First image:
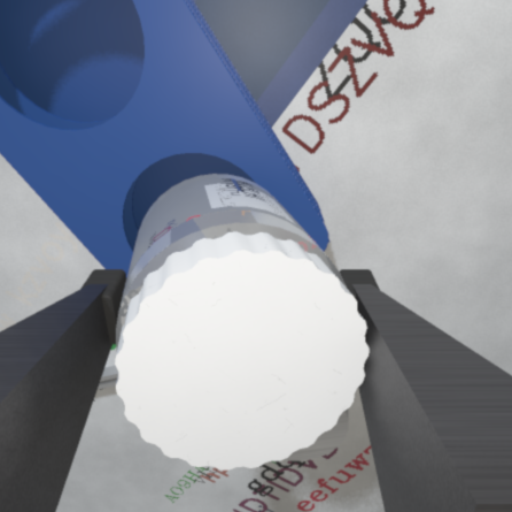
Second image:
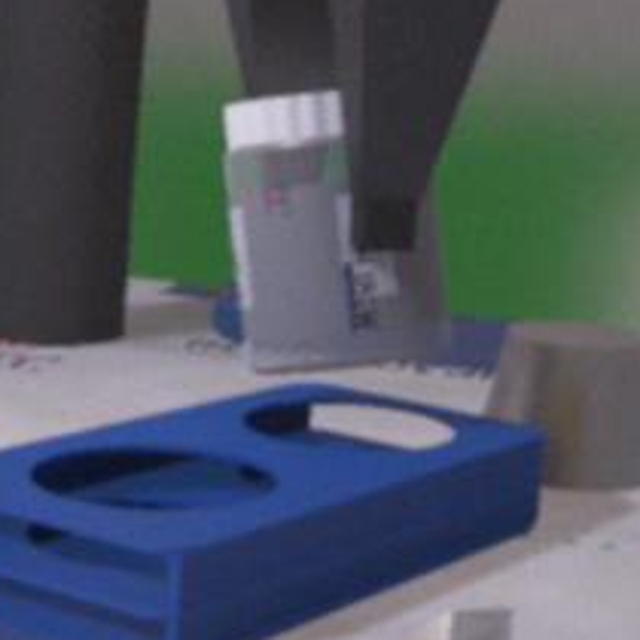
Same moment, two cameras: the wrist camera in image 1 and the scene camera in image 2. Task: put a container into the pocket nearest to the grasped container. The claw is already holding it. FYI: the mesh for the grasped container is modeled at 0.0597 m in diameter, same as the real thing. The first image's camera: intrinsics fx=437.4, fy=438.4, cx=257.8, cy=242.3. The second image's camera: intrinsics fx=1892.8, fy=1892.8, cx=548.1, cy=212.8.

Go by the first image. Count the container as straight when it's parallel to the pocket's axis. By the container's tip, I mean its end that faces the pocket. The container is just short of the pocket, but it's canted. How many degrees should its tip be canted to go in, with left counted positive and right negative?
-8°

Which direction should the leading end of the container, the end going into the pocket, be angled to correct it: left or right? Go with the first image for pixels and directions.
right

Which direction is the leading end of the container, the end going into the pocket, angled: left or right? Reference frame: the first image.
left

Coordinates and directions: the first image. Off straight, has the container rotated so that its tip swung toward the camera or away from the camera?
Away from the camera

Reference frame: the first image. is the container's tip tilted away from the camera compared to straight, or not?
yes

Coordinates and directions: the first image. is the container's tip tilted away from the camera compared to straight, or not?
yes

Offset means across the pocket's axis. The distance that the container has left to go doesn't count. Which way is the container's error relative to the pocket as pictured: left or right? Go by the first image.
Right

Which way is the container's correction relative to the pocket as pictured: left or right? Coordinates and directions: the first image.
Left
